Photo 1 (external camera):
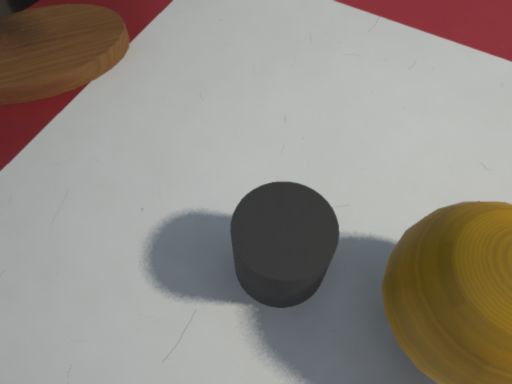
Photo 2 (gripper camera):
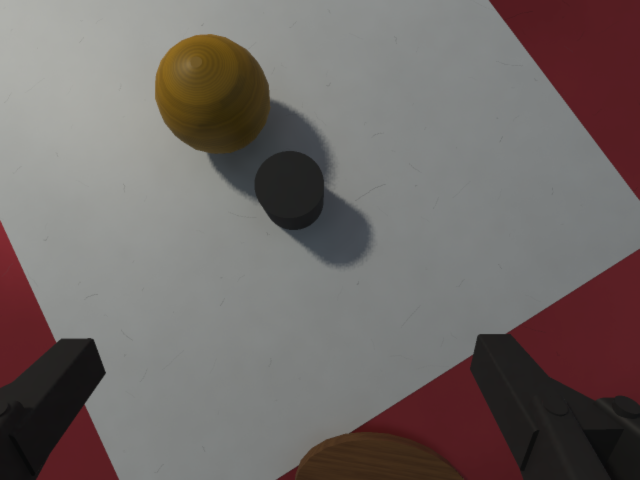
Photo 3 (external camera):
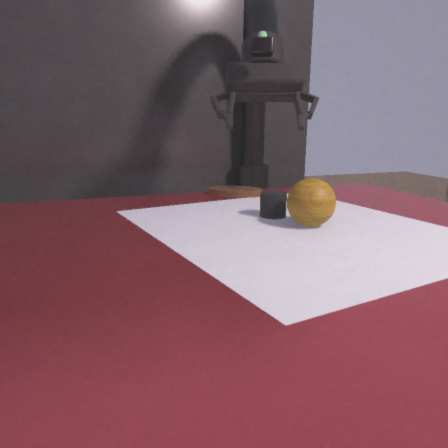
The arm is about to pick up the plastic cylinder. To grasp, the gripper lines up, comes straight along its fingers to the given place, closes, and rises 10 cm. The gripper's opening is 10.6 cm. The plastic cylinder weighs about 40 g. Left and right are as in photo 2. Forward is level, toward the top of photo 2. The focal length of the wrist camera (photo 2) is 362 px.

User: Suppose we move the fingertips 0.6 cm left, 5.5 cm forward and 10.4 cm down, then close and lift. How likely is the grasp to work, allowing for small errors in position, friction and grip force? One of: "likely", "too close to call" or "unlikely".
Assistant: unlikely
